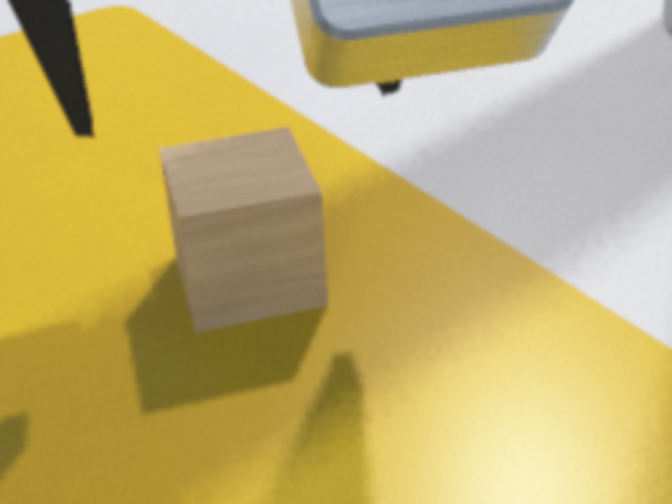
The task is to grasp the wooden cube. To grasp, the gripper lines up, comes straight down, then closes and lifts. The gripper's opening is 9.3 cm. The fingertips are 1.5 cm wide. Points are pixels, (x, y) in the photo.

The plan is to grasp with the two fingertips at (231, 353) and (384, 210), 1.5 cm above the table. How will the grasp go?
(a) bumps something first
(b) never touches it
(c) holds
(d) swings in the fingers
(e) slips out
e
